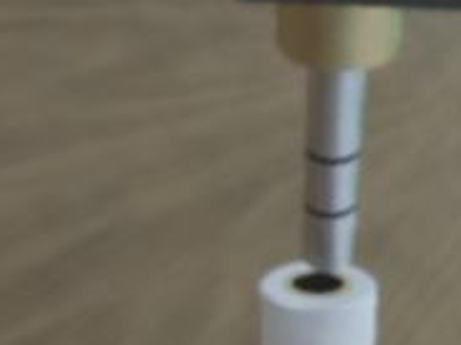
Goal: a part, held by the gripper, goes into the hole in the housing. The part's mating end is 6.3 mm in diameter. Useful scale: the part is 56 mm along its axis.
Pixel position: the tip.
[326, 262]

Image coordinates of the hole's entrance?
[317, 283]

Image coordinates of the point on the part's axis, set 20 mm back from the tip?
[332, 124]

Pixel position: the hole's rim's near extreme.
[317, 294]

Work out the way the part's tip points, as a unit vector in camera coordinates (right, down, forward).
[-0.01, 0.71, 0.70]

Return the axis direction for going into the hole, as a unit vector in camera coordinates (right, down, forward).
[0.01, 0.86, 0.50]

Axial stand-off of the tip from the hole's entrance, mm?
4 mm

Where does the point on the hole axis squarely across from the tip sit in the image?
[318, 258]

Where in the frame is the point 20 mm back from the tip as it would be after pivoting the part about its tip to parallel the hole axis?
[327, 107]

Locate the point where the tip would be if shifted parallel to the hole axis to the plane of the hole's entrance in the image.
[326, 287]

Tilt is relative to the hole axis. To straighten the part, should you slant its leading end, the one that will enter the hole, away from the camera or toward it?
toward

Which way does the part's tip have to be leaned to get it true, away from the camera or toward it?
Toward

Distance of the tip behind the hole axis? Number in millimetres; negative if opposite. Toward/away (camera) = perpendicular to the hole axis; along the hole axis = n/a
-1

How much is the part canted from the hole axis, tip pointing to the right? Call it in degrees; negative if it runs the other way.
-2

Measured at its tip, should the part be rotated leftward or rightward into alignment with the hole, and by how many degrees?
Rightward, 2°
